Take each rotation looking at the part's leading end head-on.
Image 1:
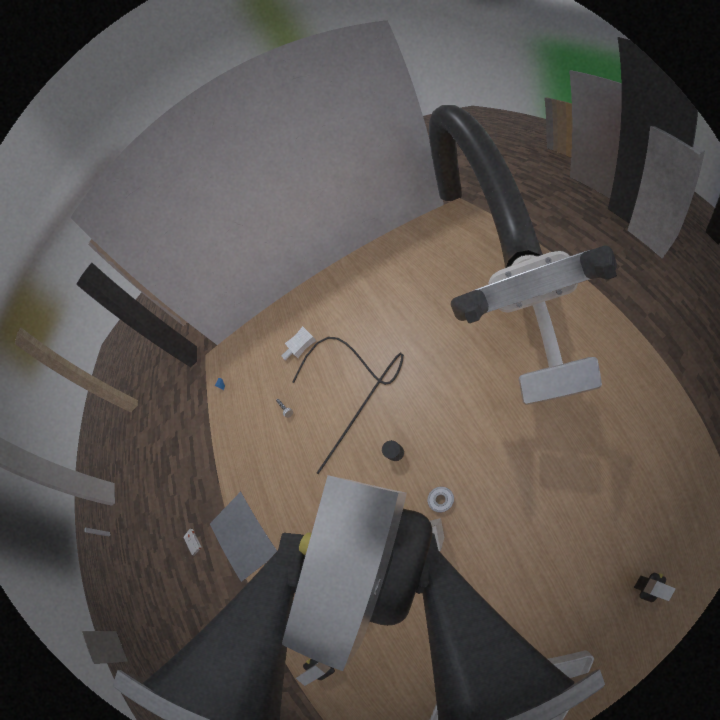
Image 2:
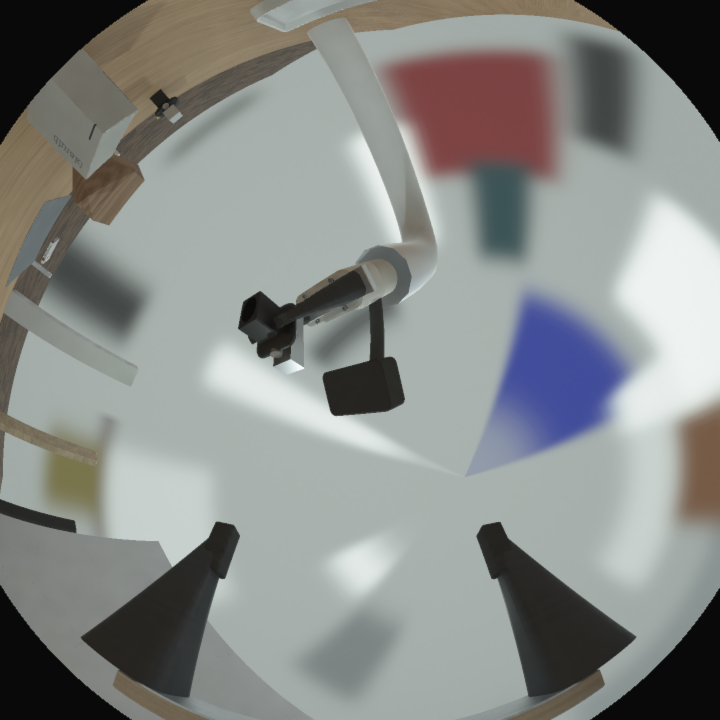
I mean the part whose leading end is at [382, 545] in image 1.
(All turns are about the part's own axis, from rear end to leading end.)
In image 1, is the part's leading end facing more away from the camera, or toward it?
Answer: away
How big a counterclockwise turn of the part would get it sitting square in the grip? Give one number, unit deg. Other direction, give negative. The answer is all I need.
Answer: -15
